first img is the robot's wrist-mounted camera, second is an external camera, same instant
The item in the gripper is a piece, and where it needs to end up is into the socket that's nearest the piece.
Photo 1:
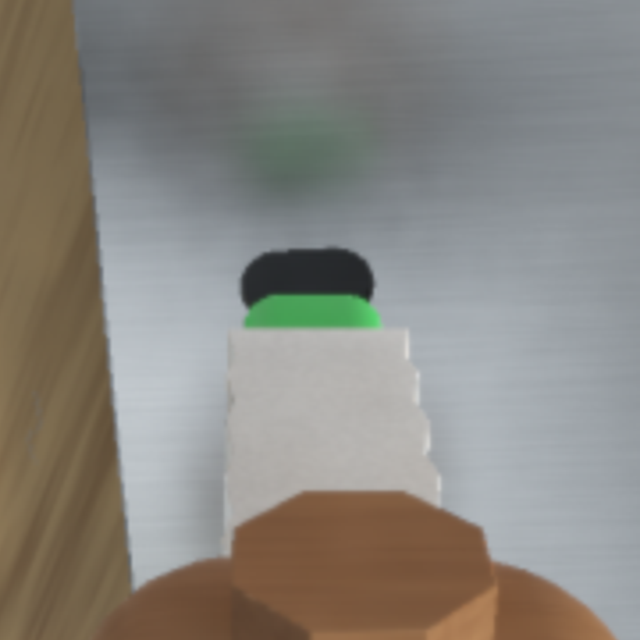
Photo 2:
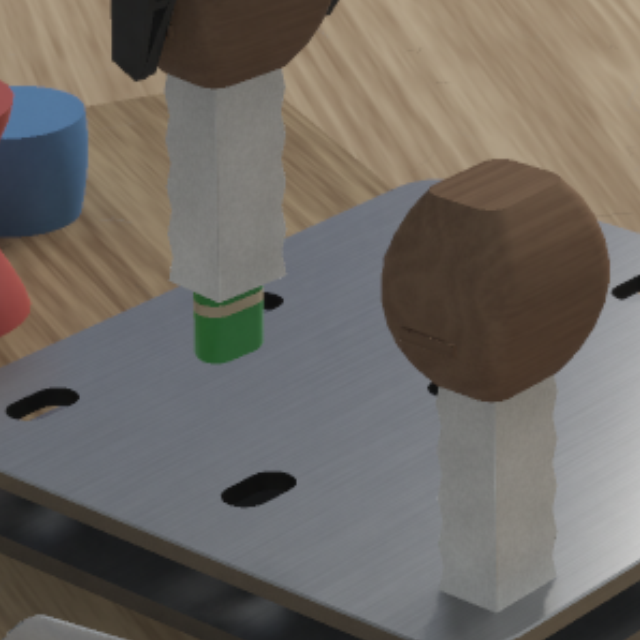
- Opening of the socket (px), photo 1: [307, 286]
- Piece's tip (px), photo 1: [312, 327]
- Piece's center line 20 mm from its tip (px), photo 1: [320, 428]
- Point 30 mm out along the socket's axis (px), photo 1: [315, 404]
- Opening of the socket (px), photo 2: [258, 489]
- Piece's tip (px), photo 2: [229, 349]
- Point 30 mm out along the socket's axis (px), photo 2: [251, 328]
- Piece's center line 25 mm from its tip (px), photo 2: [226, 212]
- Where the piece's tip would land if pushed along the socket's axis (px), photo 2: [235, 479]
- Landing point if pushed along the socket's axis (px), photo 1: [305, 239]
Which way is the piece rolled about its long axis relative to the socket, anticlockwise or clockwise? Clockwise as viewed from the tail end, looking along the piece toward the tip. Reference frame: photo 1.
Clockwise
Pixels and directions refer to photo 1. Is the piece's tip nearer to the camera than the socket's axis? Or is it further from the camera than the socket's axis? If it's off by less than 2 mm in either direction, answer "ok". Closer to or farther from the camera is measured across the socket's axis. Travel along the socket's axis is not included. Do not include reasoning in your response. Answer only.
Nearer
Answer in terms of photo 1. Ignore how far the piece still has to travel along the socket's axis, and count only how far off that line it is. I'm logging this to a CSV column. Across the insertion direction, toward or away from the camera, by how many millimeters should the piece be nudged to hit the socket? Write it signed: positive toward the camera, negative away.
-5.5
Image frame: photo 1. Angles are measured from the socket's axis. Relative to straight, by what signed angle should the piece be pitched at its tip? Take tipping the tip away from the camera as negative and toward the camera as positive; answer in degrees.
-2°
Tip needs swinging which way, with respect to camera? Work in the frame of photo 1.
Away from the camera.
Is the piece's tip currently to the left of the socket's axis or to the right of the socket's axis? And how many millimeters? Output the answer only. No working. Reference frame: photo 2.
3.9 mm left
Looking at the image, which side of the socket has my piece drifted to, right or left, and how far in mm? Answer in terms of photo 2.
Left, 3.9 mm
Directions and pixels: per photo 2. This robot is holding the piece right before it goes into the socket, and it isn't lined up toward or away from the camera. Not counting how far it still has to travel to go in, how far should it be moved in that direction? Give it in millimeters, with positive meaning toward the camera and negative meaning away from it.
+3.8 mm
